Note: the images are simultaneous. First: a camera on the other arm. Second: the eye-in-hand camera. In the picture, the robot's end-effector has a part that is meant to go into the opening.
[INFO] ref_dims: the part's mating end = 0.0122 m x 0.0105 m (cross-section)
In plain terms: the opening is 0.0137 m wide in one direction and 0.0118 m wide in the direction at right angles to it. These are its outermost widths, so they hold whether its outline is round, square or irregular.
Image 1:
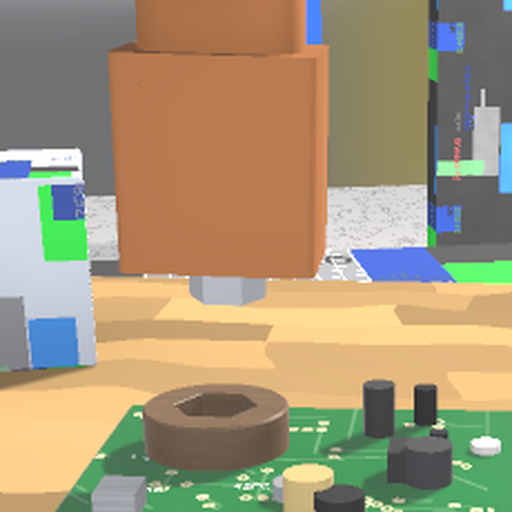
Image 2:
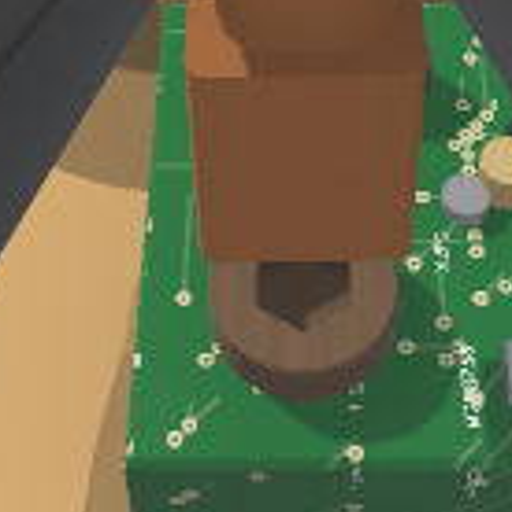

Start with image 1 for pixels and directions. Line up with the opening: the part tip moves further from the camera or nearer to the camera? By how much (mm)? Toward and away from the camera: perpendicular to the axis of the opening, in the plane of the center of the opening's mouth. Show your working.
Image 1: tip at (227, 297), opening at (215, 404)
Image 2: tip at (303, 178), opening at (303, 280)
Let g be the gap along the axis, d the offset away from image 1's camera, and s the offset to the right in image 1
s ≈ 2.8 mm
In image 1 it looks 17.0 mm out along the axis: 0.95 g + 0.31 d = 17.0
In image 2 it looks 0.0 mm across the axis (right is positive): -0.98 d - 0.18 s = 0.0
Solving: g = 18.1 mm, d = -0.5 mm
=> Further, 0.5 mm
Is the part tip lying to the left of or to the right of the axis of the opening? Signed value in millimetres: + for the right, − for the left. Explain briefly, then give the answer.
Tip at (227, 297), opening at (215, 404)
Gap along the axis ≈ 18.0 mm
Pushed straight in, it lands at (232, 404)
Its miss has a component of 17.0 px to the right
Scale that way ≈ 6.14 px/mm
Offset = 17.0 / 6.14 = 2.8 mm
=> 2.8
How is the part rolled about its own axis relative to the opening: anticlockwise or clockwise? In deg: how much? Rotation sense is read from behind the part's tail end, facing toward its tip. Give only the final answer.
Anticlockwise, 1 degree
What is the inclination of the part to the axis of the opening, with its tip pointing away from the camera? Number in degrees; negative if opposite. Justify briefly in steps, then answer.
If it were straight, the part would be seen about 76° from end-on
It's seen about 76° from end-on
Its tail end leans 76 - 76 = 0°
=> 0
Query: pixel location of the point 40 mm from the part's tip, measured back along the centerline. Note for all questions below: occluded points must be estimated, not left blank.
(222, 35)
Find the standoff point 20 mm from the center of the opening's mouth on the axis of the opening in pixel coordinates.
(209, 285)
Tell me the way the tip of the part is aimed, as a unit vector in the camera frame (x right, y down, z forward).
[-0.02, 0.93, 0.36]
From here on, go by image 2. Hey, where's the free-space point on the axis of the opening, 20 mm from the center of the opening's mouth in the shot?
(303, 189)
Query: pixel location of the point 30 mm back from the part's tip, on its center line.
(303, 11)
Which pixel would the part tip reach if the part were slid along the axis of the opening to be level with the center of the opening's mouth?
(303, 259)
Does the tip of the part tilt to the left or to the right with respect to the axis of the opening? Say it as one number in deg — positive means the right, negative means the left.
0
